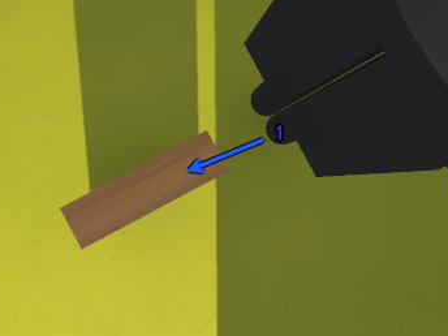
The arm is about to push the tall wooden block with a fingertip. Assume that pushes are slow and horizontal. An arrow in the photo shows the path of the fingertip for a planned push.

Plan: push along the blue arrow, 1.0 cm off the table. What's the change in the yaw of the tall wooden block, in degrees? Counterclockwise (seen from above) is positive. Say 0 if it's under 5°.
0
